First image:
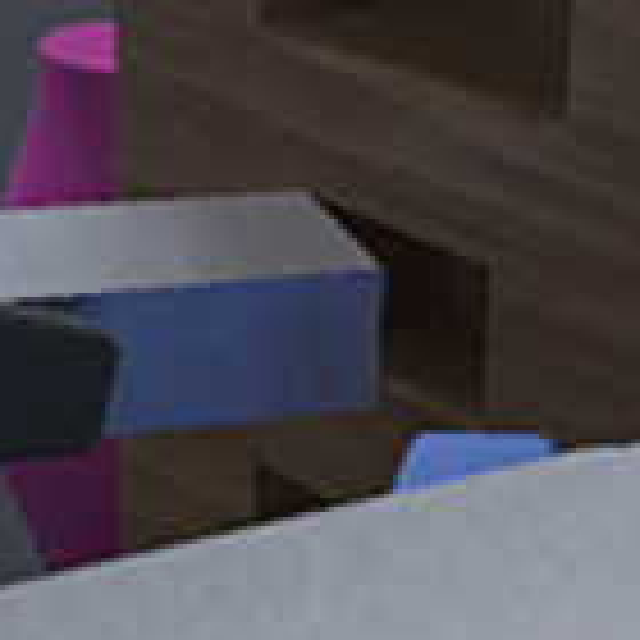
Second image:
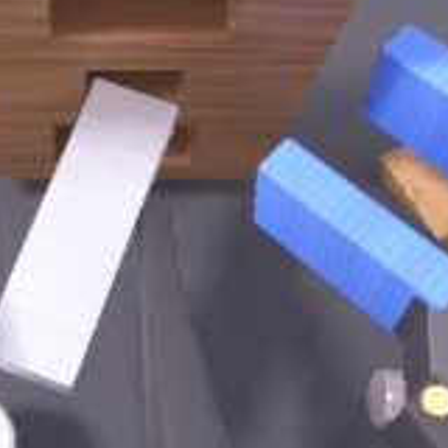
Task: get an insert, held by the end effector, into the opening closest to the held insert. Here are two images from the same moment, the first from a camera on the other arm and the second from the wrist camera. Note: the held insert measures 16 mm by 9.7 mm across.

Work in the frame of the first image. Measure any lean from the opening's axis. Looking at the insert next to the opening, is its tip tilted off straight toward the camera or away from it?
Its tip is tilted off toward the camera.
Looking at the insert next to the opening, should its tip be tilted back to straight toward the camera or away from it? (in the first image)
Its tip should be tilted back away from the camera.
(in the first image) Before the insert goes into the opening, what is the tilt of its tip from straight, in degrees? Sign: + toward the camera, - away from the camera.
+19°
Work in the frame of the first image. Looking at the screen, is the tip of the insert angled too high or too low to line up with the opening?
Too low
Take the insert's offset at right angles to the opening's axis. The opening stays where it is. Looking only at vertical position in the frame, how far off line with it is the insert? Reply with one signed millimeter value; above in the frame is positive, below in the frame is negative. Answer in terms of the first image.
+2.0 mm
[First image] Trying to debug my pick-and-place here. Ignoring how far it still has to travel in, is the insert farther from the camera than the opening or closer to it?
Closer
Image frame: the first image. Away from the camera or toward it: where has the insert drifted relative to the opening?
Toward it
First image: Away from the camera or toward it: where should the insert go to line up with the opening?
Away from it
